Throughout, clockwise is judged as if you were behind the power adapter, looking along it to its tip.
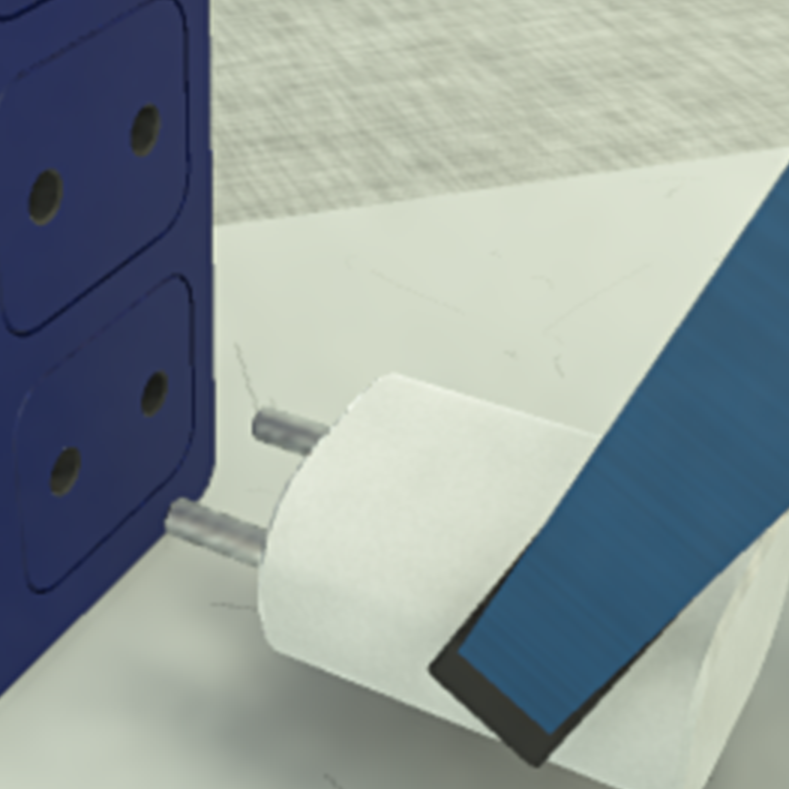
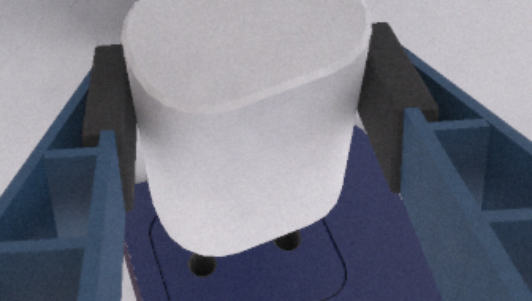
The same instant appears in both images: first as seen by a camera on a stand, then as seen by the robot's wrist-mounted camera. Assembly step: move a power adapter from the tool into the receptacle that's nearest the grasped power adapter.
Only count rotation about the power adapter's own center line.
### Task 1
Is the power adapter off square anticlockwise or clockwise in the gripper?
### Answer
anticlockwise
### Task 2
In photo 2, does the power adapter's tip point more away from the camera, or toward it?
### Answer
away
